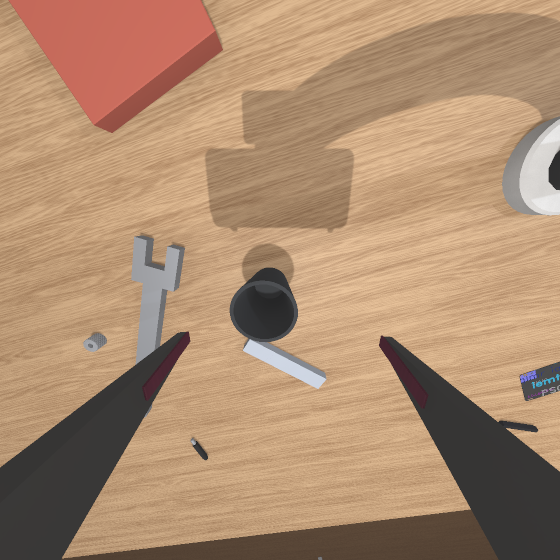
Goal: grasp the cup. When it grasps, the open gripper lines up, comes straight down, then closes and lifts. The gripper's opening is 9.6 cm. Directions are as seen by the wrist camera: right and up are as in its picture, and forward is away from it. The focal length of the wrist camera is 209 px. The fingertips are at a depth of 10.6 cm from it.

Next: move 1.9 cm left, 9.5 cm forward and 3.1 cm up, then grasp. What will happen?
It slips out as the fingers close.
